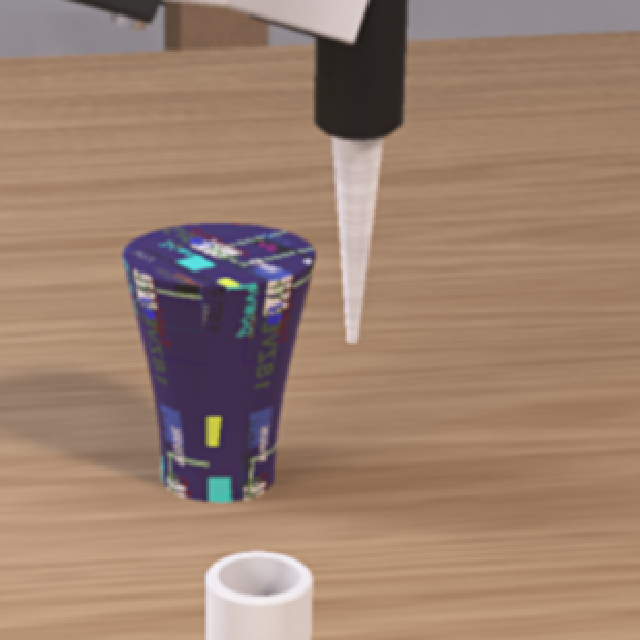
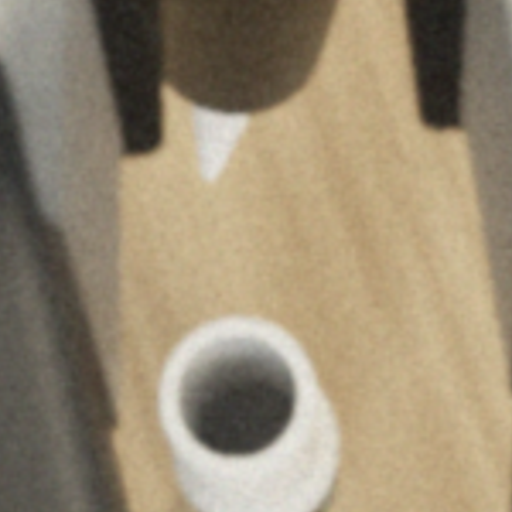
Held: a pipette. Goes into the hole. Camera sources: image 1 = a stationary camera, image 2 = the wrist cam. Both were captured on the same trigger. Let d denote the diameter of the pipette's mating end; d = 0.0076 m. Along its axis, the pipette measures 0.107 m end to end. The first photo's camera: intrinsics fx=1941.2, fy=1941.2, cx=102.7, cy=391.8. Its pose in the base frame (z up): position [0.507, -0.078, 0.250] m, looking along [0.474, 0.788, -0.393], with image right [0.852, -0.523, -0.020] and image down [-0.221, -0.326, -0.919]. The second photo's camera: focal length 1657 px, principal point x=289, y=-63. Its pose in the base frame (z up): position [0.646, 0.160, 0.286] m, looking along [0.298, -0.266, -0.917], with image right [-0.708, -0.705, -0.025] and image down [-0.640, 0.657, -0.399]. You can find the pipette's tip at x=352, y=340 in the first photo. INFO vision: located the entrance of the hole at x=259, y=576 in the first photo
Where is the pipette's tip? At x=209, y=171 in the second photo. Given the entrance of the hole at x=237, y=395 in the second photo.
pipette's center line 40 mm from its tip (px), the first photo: x=359, y=95
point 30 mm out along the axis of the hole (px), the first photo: x=261, y=408
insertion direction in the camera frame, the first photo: [0.02, 0.92, 0.39]
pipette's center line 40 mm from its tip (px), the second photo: x=239, y=9
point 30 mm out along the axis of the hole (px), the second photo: x=220, y=349
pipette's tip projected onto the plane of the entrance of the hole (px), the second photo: x=235, y=270
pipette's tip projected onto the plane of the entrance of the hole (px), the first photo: x=344, y=583

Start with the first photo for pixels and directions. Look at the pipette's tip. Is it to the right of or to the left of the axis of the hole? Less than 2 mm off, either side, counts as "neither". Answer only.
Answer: right

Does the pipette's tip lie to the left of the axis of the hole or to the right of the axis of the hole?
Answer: right

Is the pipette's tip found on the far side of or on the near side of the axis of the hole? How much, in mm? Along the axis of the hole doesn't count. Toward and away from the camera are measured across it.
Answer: near side, 1.5 mm

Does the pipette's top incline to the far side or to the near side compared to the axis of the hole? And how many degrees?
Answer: near side, 7°

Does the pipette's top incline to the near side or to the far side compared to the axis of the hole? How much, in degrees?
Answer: near side, 7°

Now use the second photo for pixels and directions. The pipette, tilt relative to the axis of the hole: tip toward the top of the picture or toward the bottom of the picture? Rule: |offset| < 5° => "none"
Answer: none

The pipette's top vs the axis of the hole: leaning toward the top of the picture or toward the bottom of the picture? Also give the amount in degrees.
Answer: up, 1°

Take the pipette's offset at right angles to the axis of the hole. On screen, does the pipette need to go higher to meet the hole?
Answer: No
